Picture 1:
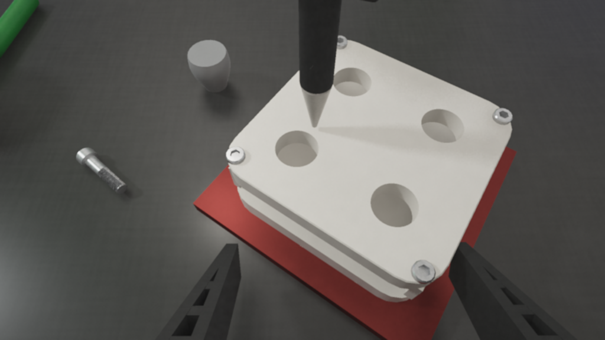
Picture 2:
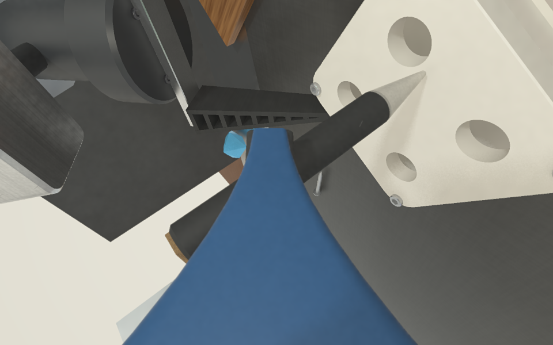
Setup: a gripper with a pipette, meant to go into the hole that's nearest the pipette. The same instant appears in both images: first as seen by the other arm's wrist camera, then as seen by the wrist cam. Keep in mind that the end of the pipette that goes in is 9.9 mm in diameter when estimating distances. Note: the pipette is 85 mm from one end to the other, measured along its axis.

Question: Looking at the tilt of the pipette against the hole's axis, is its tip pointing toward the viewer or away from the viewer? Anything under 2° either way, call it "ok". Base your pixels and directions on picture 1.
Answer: ok
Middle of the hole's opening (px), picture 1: [296, 148]

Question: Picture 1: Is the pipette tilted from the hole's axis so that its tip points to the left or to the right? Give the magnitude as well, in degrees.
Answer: 0°
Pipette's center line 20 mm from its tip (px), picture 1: [316, 85]
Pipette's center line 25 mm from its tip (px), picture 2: [367, 113]
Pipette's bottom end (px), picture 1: [314, 125]
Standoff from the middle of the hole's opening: 2 mm
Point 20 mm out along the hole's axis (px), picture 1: [295, 111]
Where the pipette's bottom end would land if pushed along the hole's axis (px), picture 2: [427, 70]
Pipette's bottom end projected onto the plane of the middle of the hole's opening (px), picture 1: [314, 128]
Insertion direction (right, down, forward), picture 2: [0.78, -0.55, 0.29]
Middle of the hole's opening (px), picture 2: [408, 43]

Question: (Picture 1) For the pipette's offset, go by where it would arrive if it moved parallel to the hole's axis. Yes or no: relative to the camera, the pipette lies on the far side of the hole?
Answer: Yes

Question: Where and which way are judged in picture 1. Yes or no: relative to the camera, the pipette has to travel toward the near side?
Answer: Yes
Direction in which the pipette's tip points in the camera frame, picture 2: [0.78, -0.55, 0.29]
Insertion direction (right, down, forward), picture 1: [0.00, 0.51, 0.86]

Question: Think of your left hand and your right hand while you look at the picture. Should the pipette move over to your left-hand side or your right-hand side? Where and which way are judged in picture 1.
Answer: It should move over to the left-hand side.
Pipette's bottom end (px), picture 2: [423, 73]
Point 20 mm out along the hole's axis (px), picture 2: [363, 71]

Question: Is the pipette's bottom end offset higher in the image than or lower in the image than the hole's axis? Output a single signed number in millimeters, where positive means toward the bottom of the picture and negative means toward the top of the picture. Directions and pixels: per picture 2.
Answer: 10

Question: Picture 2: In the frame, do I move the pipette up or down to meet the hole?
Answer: up

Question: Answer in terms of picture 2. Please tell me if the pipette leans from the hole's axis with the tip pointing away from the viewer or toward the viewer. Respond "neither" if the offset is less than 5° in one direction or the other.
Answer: neither
